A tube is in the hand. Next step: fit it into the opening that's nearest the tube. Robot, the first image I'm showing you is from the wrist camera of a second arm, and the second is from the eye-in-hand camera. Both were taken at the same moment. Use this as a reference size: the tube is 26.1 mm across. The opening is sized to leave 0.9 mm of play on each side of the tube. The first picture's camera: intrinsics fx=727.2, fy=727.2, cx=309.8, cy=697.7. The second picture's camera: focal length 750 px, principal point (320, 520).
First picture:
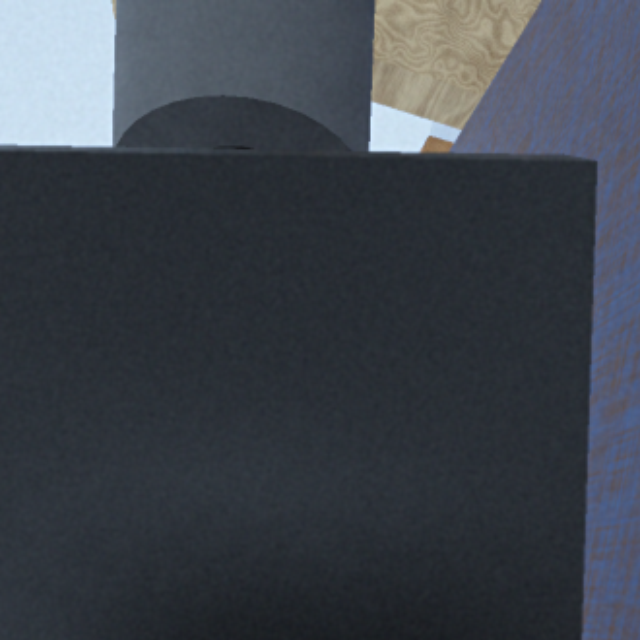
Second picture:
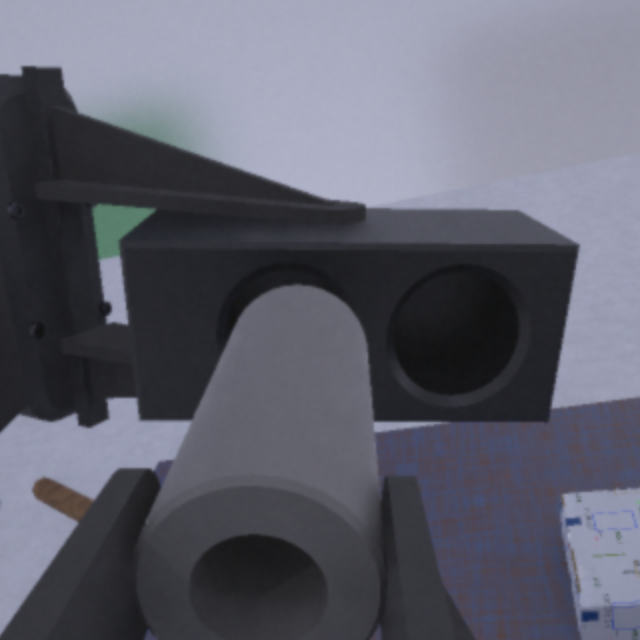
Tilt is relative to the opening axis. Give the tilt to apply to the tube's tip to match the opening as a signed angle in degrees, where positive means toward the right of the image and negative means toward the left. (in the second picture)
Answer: -3°
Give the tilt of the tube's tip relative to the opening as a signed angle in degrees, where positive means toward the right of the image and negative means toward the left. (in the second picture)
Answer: +3°
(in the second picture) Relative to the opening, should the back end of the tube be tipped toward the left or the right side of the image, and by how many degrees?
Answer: Toward the right side, 3 degrees
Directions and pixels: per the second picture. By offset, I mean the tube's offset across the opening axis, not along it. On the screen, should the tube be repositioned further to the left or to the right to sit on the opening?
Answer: It should be repositioned further to the left.
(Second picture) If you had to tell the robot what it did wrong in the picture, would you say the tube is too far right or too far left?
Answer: I'd say it's too far right.
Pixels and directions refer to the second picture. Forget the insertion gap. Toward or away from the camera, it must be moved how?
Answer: Away from the camera
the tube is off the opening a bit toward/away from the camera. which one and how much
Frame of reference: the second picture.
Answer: toward, 3 mm
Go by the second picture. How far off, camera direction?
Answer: 3 mm too close to the camera.
